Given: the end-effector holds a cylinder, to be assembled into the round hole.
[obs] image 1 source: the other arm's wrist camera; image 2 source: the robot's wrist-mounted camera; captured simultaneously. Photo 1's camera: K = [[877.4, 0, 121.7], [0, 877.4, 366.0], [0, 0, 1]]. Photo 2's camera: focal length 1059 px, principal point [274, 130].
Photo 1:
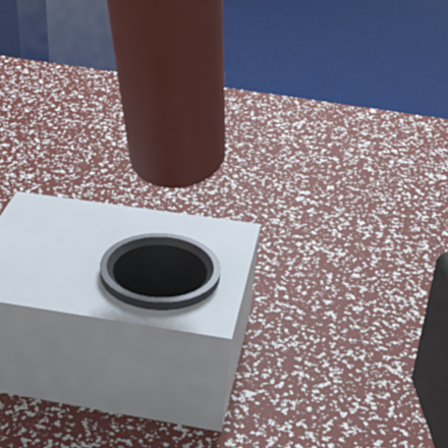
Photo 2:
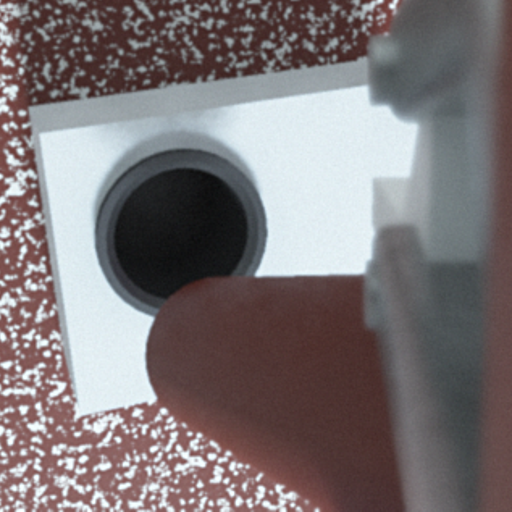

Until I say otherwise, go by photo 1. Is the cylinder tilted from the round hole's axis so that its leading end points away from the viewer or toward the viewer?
away
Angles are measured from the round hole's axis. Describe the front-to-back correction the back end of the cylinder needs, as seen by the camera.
Leaning away from the camera
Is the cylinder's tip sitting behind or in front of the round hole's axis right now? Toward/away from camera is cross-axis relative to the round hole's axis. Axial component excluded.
behind
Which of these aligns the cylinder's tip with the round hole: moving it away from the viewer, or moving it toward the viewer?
toward
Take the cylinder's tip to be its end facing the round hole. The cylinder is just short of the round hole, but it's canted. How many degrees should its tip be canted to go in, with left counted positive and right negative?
+6°
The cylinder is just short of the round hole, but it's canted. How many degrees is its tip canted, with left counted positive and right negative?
-6°
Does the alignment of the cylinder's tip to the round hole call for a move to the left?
yes
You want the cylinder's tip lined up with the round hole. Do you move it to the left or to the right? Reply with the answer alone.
left
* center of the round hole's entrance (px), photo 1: [160, 265]
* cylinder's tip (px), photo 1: [177, 152]
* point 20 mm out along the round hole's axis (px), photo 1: [162, 212]
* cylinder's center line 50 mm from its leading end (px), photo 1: [165, 14]
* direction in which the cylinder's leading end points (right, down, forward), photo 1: [0.11, 0.53, 0.84]
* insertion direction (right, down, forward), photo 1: [0.00, 0.75, 0.66]
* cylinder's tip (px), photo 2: [220, 353]
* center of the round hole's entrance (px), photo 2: [184, 236]
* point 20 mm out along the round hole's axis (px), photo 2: [203, 262]
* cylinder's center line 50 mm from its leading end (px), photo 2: [295, 373]
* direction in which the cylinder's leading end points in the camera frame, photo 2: [-0.28, 0.14, 0.95]
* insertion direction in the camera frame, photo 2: [-0.28, -0.17, 0.94]
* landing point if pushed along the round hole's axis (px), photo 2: [186, 300]
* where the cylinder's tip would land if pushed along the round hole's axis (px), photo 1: [173, 241]
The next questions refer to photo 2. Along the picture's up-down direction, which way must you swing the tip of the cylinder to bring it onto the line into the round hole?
Upward
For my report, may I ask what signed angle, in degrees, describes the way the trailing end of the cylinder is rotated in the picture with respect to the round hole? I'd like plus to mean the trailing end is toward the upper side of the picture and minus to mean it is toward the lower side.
+18°
